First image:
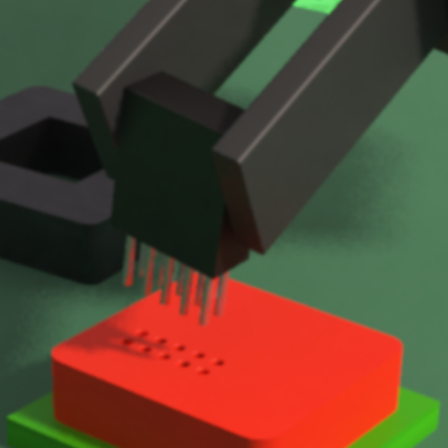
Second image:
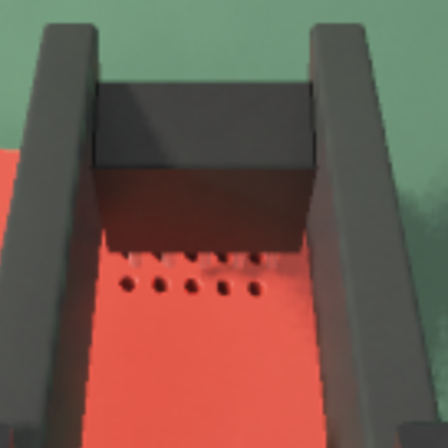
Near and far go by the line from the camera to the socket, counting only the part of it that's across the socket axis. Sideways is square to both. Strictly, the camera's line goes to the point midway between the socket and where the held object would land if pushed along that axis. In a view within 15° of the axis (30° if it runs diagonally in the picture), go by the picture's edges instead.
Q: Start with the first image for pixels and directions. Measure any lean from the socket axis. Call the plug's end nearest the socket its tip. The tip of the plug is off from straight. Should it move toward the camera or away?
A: toward

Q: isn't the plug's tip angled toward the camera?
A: no

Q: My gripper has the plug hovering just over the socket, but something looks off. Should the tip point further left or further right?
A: Further right.
